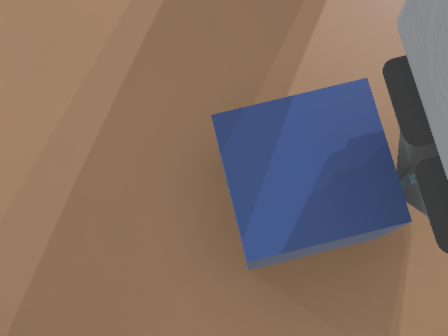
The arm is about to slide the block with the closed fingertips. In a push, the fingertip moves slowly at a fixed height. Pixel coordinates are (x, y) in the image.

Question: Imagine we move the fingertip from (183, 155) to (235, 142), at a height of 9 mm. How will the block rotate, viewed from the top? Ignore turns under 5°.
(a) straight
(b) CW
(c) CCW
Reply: b
